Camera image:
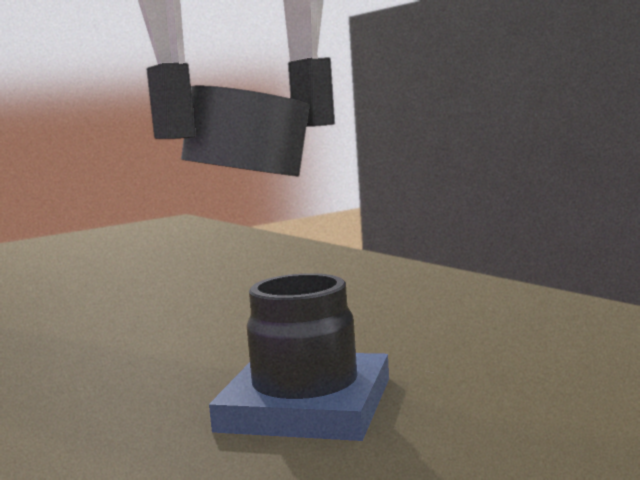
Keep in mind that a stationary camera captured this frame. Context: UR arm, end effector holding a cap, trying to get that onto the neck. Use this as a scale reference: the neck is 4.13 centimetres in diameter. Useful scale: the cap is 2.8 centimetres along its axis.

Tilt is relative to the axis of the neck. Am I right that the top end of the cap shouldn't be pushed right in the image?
Yes
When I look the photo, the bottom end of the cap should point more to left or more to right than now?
right
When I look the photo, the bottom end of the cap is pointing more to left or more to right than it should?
left
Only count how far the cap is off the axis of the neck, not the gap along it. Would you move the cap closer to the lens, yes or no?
No
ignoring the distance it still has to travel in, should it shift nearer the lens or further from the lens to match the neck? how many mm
further from the lens, 13.5 mm
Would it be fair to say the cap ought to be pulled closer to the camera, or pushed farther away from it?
pushed
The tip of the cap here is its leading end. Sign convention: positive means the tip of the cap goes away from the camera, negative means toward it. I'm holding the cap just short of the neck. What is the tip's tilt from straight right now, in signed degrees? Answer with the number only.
-5
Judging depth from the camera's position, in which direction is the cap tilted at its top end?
Away from the camera's position
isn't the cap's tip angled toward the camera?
yes
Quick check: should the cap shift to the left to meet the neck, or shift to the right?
It should shift to the right.
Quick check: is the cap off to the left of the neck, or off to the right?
It's off to the left.
